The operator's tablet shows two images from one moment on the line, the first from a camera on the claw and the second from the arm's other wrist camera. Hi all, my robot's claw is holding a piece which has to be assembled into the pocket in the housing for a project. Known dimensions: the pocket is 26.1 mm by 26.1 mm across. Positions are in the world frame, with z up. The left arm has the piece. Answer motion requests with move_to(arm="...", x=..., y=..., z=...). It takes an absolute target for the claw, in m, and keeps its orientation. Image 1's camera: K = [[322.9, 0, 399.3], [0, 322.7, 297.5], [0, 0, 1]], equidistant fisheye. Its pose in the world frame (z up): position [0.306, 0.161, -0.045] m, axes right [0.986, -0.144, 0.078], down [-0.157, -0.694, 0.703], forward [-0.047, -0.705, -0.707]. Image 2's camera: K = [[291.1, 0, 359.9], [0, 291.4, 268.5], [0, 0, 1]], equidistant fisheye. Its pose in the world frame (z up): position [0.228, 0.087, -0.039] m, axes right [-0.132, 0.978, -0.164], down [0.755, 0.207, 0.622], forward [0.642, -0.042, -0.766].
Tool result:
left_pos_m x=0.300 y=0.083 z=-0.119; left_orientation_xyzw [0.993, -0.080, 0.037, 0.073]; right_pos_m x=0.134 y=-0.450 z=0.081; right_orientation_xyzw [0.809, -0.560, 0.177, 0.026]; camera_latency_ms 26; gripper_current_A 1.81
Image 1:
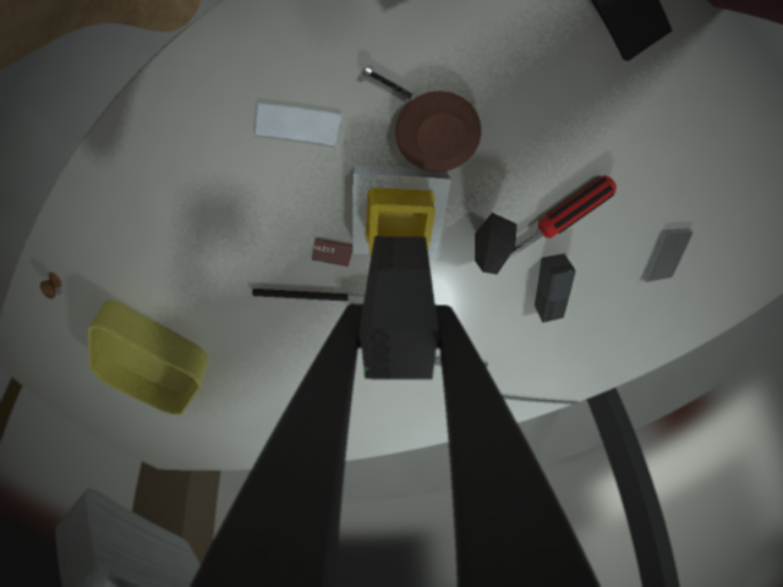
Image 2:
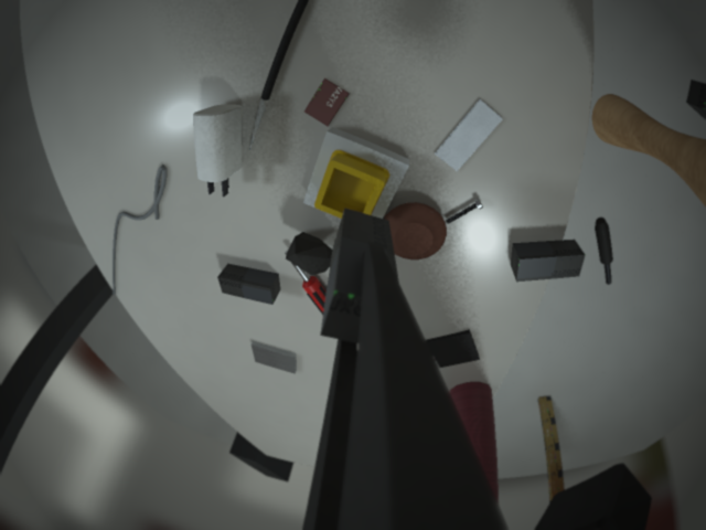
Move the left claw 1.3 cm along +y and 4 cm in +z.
move_to(arm="left", x=0.300, y=0.096, z=-0.079)

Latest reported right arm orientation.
[0.809, -0.560, 0.177, 0.026]

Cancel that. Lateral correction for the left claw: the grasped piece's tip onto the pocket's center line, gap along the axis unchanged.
move_to(arm="left", x=0.302, y=0.069, z=-0.119)
